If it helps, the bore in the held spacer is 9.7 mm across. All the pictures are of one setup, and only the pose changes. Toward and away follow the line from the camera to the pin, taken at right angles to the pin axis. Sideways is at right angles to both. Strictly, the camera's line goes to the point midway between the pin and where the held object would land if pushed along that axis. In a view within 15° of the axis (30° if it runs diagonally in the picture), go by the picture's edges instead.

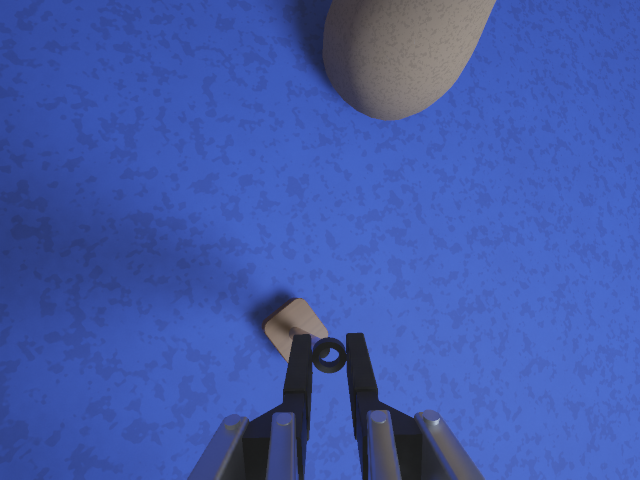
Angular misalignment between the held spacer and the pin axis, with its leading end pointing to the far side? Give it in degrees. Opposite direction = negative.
+4
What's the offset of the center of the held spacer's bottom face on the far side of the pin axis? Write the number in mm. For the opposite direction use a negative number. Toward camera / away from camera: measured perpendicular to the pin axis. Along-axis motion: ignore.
+2
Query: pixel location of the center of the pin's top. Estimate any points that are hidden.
(321, 349)

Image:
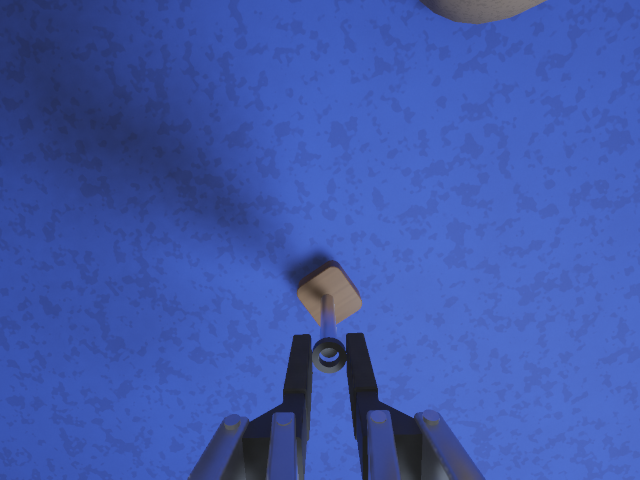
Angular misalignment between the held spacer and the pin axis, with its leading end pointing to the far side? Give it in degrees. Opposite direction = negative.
0
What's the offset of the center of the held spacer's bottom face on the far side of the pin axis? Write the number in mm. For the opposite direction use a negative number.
0
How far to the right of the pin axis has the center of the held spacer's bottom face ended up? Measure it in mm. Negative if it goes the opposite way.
0
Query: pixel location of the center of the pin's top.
(328, 349)

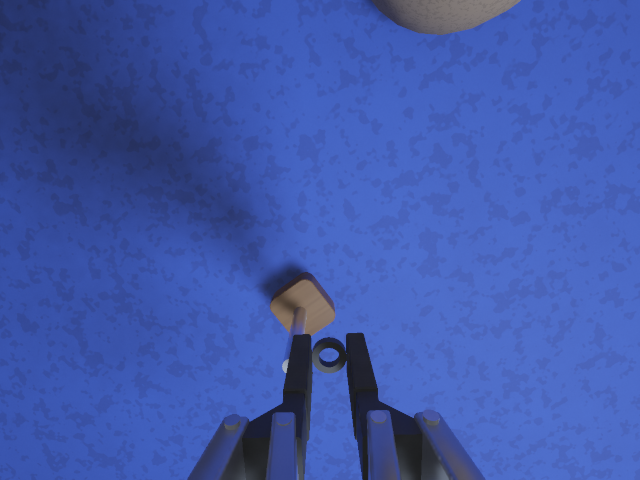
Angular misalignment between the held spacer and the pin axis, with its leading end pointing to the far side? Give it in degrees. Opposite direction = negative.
0
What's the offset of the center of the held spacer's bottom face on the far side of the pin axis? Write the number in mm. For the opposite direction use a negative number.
-10
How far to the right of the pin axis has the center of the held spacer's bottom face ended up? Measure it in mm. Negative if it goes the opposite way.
+17
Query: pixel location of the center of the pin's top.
(291, 366)

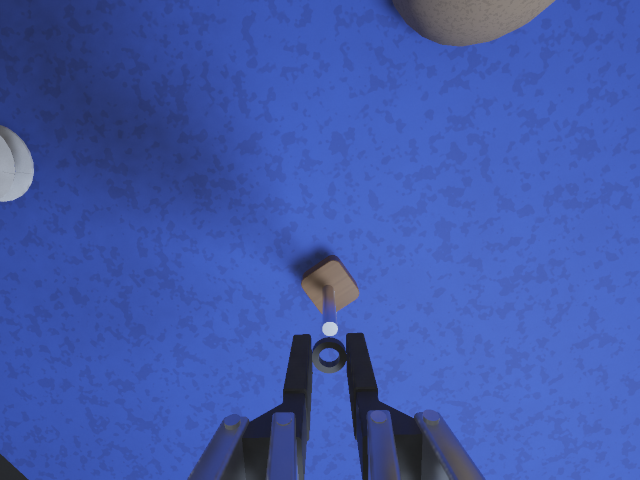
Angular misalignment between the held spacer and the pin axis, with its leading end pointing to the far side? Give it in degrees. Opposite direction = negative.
0
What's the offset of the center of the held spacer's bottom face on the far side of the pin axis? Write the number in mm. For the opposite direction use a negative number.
-3
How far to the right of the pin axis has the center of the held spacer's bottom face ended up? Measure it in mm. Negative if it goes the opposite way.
-1
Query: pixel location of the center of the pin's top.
(330, 328)

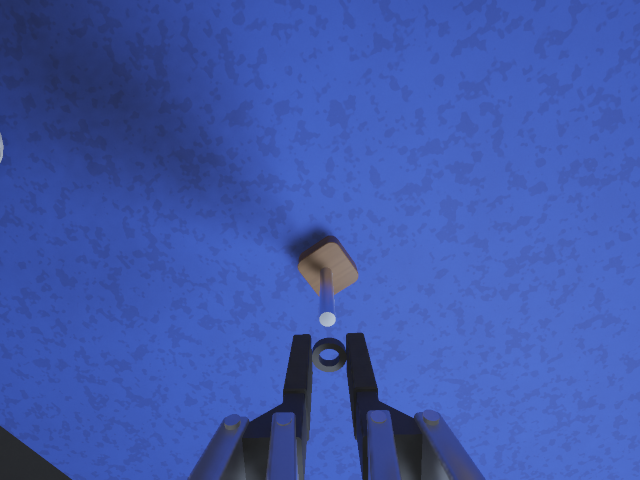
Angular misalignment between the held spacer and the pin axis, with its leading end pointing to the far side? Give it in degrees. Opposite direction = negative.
0
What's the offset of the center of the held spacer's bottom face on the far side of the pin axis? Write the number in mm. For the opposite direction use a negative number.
+4
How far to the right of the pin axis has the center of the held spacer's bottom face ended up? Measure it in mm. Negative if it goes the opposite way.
0
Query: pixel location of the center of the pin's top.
(327, 319)

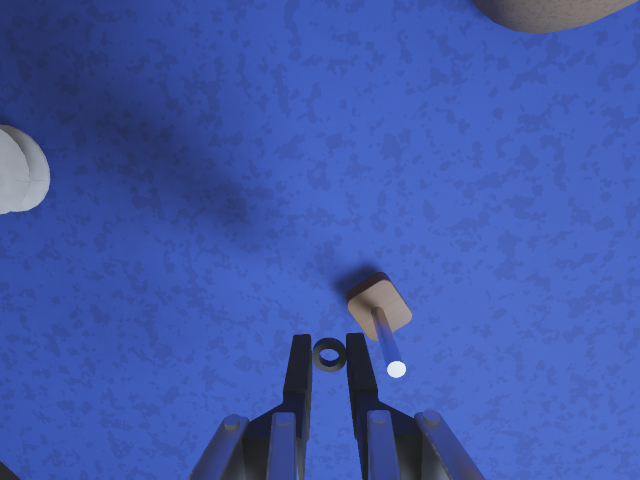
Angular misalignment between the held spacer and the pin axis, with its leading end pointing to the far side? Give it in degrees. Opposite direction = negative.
-3
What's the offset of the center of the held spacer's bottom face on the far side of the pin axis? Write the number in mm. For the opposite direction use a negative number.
-16
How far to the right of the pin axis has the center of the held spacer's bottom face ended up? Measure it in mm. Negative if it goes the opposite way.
-30
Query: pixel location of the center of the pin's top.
(396, 369)

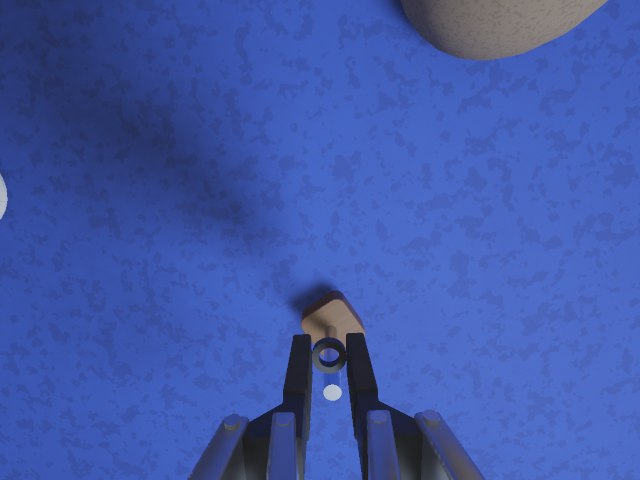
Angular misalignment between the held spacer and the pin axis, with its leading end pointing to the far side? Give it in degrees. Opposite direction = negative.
0
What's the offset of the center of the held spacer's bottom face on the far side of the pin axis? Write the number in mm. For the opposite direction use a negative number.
-22
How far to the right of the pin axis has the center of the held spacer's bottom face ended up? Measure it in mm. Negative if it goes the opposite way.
-1
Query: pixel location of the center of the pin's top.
(332, 392)

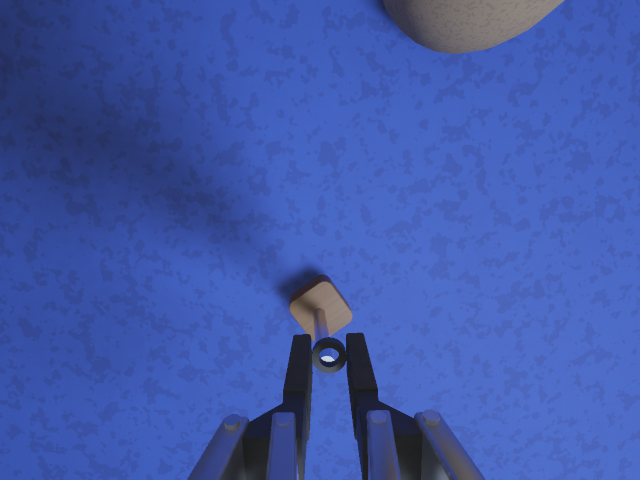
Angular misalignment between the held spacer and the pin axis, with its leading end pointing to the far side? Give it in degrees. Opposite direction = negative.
-1
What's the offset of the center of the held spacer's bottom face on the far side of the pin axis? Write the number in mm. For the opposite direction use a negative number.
-10
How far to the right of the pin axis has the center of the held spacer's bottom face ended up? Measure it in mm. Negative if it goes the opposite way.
+2
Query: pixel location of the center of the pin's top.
(326, 364)
